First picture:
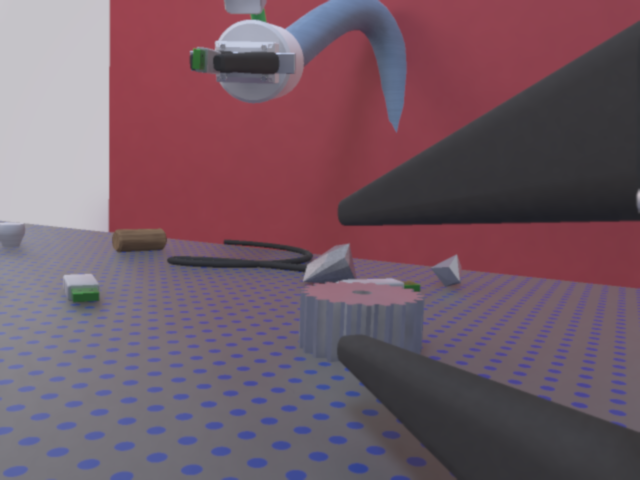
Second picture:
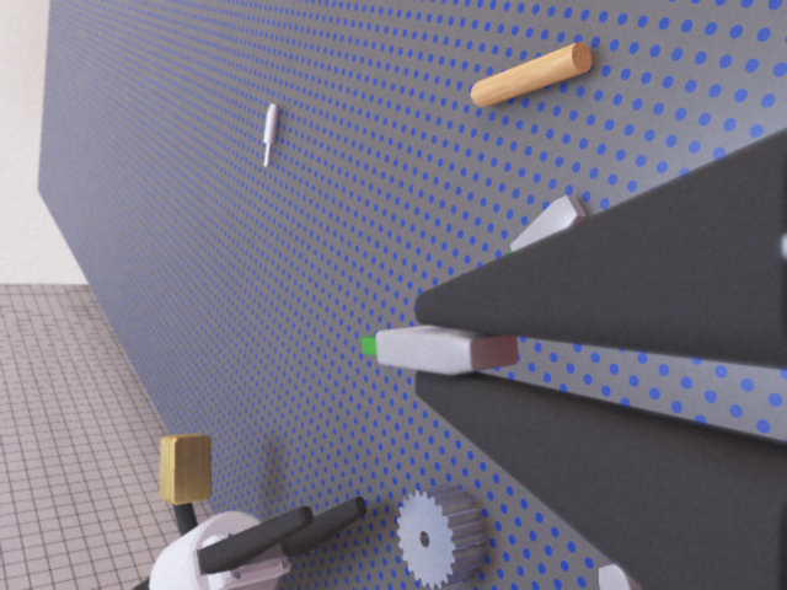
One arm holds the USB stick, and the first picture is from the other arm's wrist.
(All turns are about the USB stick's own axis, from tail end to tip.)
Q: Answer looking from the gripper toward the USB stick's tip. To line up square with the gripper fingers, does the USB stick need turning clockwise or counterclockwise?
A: Clockwise
